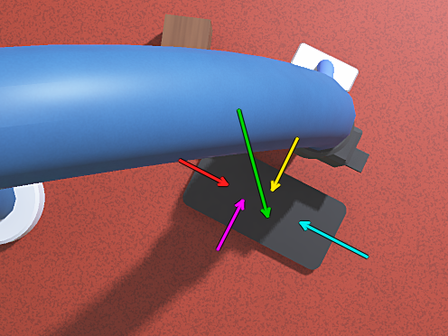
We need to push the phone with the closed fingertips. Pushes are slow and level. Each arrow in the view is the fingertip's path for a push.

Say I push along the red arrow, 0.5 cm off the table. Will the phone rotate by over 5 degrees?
No
